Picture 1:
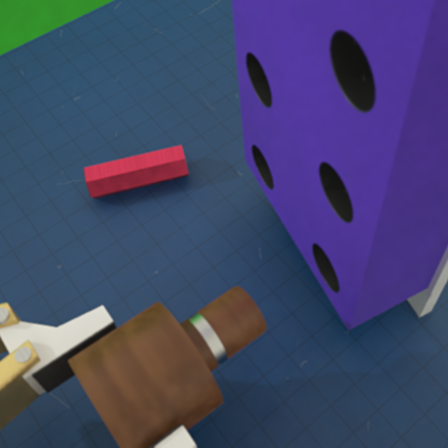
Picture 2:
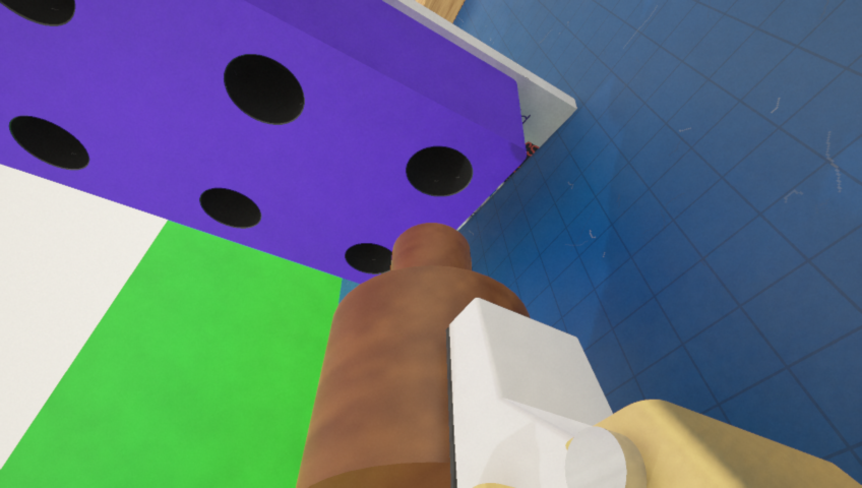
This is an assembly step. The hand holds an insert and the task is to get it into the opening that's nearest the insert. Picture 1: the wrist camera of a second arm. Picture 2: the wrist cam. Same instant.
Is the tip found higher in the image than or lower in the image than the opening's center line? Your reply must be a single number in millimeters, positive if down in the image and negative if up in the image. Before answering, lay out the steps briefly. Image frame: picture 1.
Tip at [250, 308], opening at [325, 268]
Gap along the axis ≈ 28.7 mm
Pushed straight in, it lands at [328, 269]
Its miss has a component of 2.8 px down in the image
Scale that way ≈ 3.02 px/mm
Offset = 2.8 / 3.02 = 0.9 mm
Answer: 0.9
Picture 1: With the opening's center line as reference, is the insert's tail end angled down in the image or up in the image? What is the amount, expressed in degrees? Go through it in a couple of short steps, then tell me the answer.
Tip at [250, 308]
50 mm back along its center line: [111, 407]
If it were straight, that would be at [100, 382]
The difference has a component of 26.6 px down in the image
At about 3.47 px/mm, that's 26.6 / 3.47 = 7.7 mm
Its tail end leans asin(7.7 / 50) = 9° that way, so its tip points up in the image
Answer: down, 9°
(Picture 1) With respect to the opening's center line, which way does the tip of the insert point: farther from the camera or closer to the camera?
farther
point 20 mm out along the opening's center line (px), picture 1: [272, 294]
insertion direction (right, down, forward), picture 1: [0.88, -0.39, 0.28]
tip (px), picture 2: [431, 251]
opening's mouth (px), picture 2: [439, 172]
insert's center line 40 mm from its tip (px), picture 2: [431, 423]
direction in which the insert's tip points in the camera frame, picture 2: [0.00, -0.66, 0.75]
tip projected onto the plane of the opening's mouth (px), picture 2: [436, 166]
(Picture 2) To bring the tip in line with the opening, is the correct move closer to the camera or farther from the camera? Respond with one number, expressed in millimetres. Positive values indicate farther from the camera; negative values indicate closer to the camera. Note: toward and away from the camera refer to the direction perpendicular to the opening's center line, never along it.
2.2
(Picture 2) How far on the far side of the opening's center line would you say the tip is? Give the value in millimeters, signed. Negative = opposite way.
-2.2
